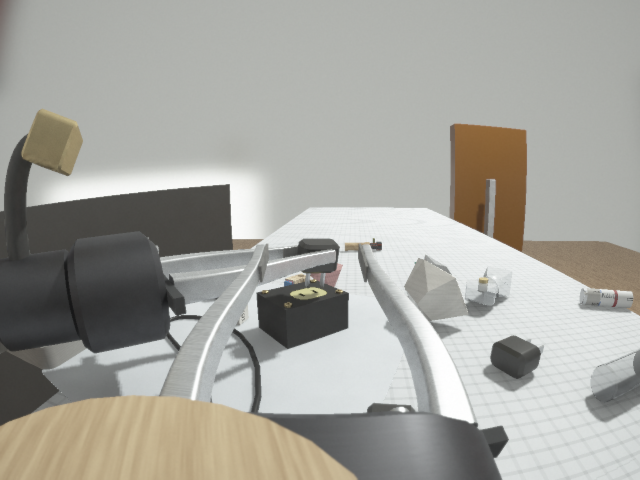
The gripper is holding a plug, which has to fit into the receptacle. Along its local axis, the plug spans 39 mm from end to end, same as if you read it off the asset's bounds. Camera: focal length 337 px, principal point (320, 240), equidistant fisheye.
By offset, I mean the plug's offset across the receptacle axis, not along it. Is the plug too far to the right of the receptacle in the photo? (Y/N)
Y
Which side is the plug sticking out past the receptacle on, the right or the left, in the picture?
right
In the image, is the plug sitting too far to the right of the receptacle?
Yes
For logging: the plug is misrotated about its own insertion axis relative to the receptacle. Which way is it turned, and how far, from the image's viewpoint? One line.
clockwise 18 degrees
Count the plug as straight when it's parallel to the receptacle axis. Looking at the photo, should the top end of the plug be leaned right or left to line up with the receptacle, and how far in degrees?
Left, 7°
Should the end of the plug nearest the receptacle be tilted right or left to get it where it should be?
right
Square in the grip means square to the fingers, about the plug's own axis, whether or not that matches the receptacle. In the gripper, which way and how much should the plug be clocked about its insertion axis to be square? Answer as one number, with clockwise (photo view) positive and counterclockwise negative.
-19°
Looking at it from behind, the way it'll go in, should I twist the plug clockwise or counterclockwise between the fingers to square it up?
counterclockwise
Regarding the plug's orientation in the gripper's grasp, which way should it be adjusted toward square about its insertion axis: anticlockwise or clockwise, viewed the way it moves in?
Anticlockwise
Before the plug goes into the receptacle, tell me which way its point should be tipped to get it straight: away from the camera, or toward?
Toward
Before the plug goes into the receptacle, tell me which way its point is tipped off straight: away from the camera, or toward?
Away
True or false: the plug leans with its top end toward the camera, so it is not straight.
True
